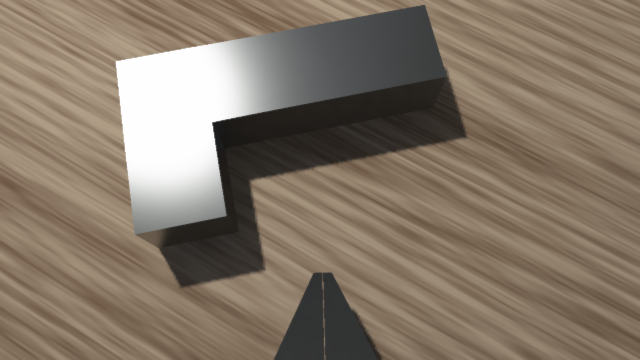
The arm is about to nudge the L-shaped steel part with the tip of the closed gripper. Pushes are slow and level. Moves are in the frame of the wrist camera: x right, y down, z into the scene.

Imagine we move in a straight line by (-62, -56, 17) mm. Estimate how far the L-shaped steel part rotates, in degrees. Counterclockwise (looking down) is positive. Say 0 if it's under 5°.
-49
